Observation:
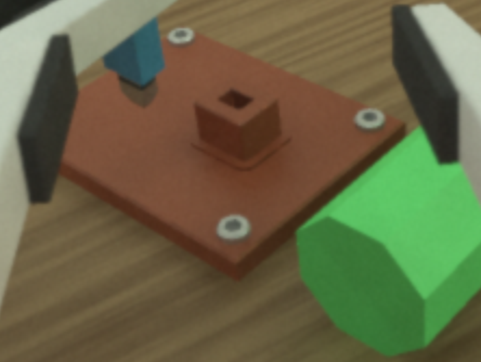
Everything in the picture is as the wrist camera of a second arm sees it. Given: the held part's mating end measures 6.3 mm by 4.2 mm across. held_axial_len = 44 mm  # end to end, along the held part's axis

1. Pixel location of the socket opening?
[235, 98]
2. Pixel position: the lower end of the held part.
[141, 102]
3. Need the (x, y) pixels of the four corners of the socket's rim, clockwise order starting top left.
[216, 98], [231, 88], [254, 98], [239, 109]
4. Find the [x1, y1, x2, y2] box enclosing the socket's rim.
[216, 88, 254, 109]
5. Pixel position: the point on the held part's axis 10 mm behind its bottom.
[133, 62]
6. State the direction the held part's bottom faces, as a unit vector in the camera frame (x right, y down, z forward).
[0.05, 0.74, 0.67]
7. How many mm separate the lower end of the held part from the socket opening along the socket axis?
8.7 mm
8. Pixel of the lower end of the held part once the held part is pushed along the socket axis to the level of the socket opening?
[149, 137]
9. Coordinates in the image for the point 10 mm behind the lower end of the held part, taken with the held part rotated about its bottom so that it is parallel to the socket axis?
[133, 59]
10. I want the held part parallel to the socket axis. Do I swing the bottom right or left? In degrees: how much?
0.4° right
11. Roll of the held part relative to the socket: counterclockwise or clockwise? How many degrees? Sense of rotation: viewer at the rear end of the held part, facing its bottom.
Hard to tell from this view: probably between 13.0° clockwise and 16.0° counterclockwise. I'd look again from closer, or from another side.
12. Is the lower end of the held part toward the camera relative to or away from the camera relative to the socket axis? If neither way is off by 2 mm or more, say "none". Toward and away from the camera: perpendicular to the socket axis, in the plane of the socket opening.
toward
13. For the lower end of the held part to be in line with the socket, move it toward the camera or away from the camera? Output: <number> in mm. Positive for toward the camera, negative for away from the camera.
-8.3
